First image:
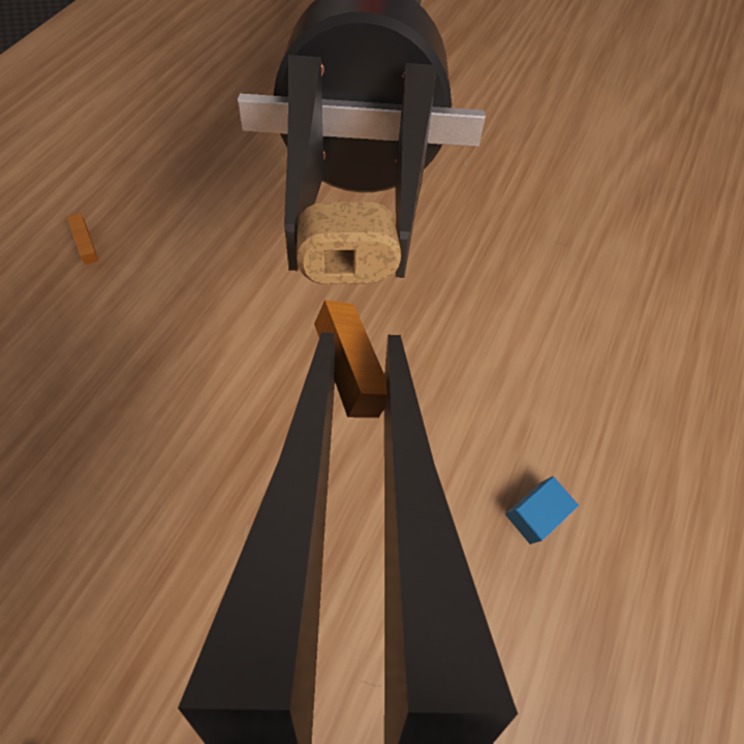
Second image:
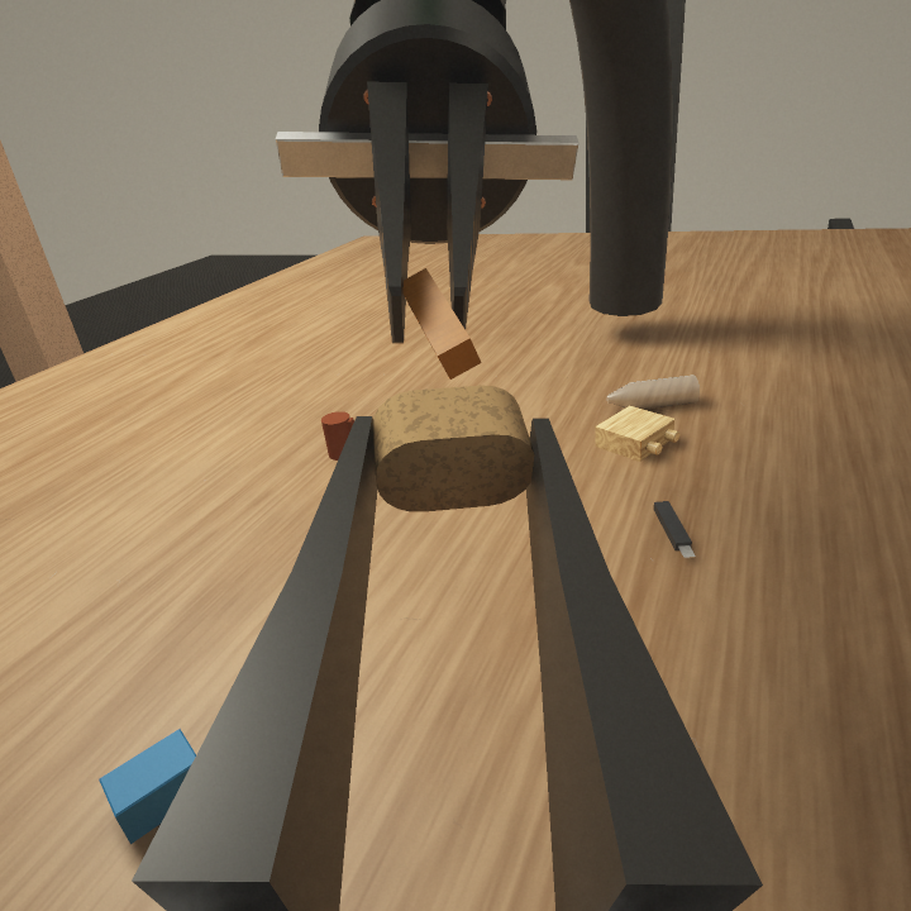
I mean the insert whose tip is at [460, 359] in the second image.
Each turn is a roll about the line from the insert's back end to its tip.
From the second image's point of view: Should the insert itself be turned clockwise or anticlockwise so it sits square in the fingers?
clockwise
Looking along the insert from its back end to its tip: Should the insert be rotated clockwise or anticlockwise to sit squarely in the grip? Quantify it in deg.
22 degrees anticlockwise
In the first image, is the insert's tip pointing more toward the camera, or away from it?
away
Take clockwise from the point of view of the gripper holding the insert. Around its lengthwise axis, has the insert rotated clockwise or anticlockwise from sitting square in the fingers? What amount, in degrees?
22 degrees clockwise
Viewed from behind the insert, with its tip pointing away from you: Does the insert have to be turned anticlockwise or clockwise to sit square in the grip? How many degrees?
22 degrees anticlockwise
